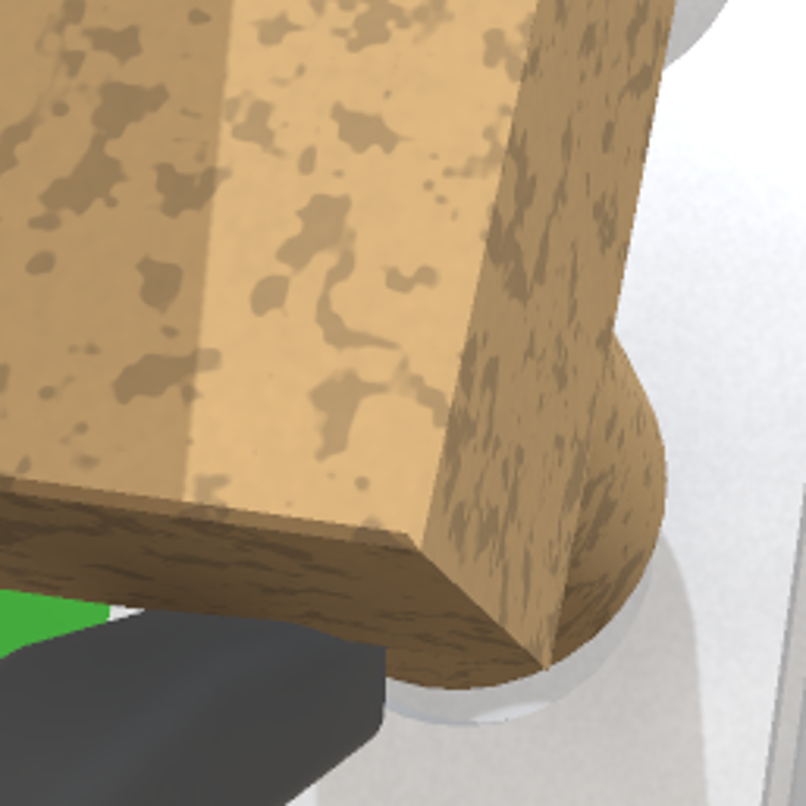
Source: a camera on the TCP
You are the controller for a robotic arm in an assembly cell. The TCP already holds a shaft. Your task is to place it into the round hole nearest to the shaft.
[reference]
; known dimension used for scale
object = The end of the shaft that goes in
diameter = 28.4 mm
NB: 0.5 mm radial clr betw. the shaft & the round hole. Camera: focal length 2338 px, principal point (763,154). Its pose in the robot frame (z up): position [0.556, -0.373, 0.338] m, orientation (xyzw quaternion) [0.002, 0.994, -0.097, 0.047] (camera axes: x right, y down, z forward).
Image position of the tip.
(468,487)
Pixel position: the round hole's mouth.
(466,527)
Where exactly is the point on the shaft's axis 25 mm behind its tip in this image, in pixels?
(382,389)
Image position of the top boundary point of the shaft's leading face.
(481,297)
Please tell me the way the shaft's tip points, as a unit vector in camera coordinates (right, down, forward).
[0.09, 0.37, 0.92]
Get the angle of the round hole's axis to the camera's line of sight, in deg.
13
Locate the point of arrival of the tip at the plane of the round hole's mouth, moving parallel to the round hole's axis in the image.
(502,495)
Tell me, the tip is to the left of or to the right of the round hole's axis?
right
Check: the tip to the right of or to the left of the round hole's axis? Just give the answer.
right
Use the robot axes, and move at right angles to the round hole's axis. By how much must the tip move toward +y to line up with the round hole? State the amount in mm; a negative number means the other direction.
2.4
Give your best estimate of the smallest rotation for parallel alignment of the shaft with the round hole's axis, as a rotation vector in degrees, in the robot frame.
[-11, 0, 0]
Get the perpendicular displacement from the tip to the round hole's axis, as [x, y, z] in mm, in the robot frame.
[2.6, 2.4, 0.0]
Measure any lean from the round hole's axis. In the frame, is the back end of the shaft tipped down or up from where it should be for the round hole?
up
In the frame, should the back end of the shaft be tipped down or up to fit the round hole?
down
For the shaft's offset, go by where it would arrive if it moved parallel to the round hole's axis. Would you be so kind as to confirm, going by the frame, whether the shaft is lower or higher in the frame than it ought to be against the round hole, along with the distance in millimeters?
Higher, 2.4 mm
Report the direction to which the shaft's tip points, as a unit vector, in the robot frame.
[0.00, 0.18, -0.98]
